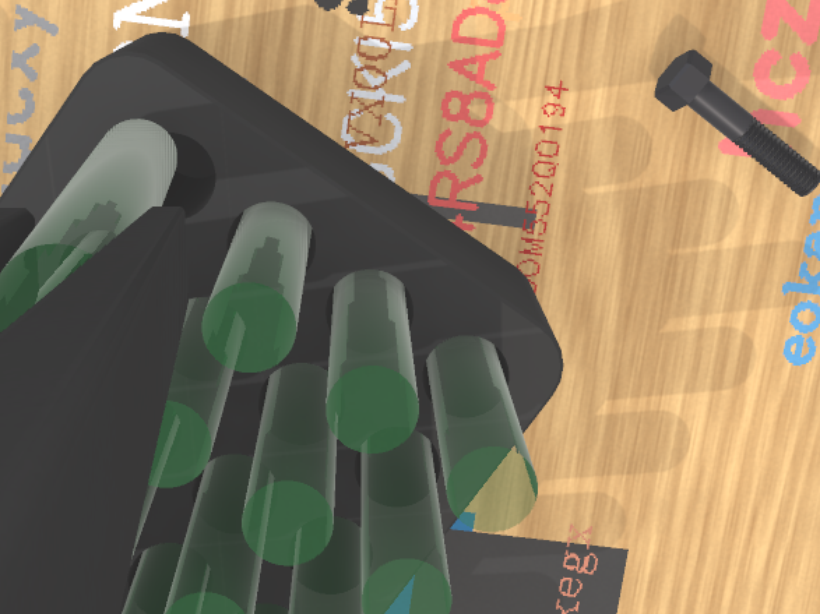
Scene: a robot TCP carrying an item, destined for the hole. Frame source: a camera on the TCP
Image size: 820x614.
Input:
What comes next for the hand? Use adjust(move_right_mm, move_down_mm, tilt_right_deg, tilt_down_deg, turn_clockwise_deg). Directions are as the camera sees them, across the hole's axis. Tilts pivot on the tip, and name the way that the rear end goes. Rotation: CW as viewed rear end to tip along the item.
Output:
adjust(4.2, 3.8, -4, 0, 0)
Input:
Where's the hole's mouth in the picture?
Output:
[170, 177]
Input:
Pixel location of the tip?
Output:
[138, 156]
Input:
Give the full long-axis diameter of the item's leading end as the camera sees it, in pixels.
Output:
71
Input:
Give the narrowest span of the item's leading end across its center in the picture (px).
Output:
68
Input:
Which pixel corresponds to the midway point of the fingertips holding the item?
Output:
[95, 253]
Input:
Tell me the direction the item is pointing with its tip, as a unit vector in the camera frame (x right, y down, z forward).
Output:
[-0.09, -0.19, 0.98]
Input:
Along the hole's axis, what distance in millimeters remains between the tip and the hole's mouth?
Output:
Hard to tell from nearly end-on: about 0 to 13 mm. A look from the side would settle it.
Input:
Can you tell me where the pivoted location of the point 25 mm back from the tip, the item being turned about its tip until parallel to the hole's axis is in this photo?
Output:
[106, 190]
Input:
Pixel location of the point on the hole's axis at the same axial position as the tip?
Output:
[167, 181]
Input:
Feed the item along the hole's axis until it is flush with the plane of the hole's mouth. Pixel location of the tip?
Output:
[142, 152]
